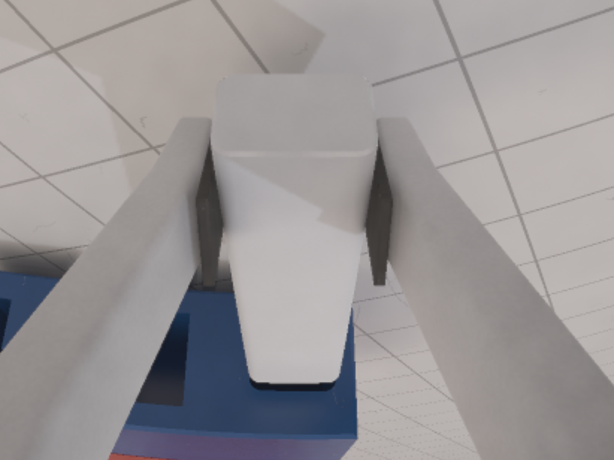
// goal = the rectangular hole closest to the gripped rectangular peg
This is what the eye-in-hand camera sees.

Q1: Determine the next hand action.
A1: Swing the gripped rectangular peg's tail end 4° right and 3° closer to the camera, pivoting on its leading end. Shift the gripped rectangular peg 0.0018 m farther from the camera. Then push it straight in.
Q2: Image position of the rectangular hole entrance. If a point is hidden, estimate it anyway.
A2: (292, 363)
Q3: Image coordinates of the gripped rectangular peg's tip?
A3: (294, 355)
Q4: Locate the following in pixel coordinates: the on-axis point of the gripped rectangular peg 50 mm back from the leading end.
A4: (294, 294)
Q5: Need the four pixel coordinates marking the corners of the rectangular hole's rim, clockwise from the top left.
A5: (250, 335), (334, 336), (336, 391), (248, 390)
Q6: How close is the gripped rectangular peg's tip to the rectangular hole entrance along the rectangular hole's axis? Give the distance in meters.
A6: 0.0163 m
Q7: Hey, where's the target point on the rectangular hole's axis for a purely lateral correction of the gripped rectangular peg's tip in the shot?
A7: (295, 350)
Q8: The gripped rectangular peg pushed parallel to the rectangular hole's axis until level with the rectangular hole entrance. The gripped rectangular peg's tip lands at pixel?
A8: (291, 368)
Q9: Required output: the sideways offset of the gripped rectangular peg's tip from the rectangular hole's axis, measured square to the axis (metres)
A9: 0.0018 m
